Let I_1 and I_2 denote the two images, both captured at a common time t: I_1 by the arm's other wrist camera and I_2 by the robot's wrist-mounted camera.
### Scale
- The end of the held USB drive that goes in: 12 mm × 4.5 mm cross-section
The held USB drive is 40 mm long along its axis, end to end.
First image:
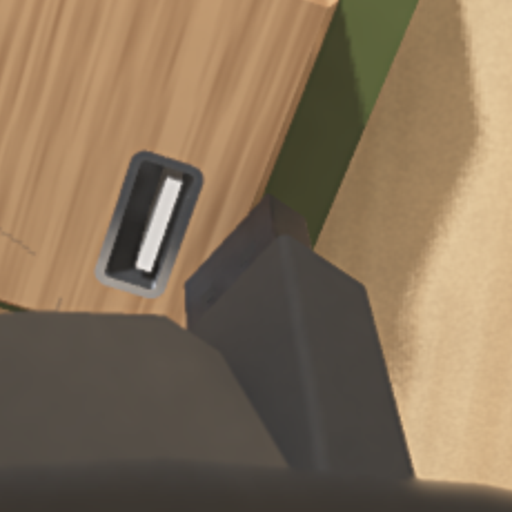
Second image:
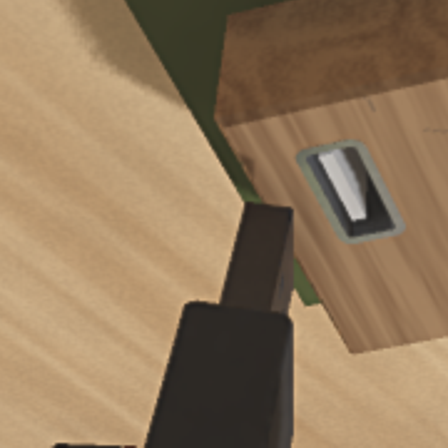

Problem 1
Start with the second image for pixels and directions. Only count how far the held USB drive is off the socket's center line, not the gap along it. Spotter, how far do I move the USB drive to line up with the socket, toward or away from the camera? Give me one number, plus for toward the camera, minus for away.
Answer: +5 mm
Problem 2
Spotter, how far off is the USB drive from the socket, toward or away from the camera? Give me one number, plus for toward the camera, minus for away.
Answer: -5 mm
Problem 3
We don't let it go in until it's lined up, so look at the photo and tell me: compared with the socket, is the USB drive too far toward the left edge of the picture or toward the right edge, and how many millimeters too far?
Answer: Toward the left edge, 7 mm
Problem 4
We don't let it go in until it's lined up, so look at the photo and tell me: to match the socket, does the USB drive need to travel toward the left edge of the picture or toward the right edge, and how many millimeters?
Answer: Toward the right edge, 7 mm
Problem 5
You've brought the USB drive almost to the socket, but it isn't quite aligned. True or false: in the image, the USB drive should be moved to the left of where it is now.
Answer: False
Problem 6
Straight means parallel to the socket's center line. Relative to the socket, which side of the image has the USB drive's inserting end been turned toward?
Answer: Right
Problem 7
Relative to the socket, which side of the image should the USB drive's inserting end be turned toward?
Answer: Left
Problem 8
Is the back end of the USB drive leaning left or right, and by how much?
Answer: Left, 7°
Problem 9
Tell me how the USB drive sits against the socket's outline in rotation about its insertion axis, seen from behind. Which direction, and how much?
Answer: Clockwise, 20 degrees
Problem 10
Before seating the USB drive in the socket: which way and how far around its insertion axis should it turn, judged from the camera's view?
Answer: counterclockwise 20°
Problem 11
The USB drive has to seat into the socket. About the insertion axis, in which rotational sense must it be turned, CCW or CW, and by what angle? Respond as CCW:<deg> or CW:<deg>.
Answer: CCW:20
